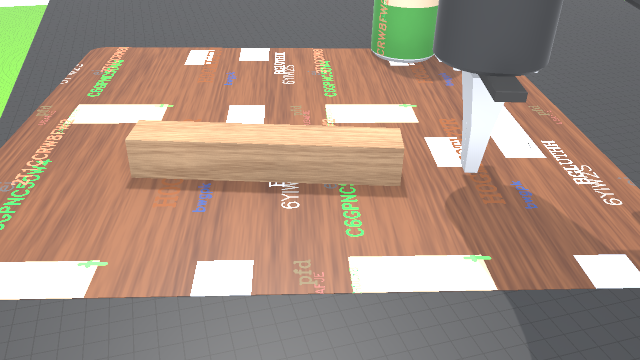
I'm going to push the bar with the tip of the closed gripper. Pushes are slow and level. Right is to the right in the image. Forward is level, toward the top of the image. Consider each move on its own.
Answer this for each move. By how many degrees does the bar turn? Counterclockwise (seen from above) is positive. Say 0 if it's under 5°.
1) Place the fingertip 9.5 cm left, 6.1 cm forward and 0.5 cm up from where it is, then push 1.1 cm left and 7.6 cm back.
-25
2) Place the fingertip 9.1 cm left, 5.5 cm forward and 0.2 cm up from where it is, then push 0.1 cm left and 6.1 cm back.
-19
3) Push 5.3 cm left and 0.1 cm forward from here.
0
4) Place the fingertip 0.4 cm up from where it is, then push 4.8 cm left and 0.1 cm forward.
0
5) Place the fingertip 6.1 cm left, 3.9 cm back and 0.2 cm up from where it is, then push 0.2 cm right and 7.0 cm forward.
28
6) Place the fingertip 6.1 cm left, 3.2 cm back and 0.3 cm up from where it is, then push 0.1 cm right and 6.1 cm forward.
27
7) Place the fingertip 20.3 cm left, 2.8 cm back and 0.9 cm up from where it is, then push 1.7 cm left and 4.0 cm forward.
-14
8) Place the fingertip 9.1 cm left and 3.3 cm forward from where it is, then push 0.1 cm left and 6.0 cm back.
-32
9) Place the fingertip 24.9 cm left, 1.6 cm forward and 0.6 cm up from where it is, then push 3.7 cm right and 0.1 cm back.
0
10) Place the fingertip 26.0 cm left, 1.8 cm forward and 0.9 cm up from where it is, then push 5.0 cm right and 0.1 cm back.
0
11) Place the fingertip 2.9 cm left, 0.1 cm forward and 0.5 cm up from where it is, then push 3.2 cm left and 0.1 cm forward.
0
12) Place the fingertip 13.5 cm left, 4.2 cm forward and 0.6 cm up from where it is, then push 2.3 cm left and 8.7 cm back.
40
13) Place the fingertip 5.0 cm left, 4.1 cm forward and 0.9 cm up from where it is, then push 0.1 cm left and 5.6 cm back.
-19
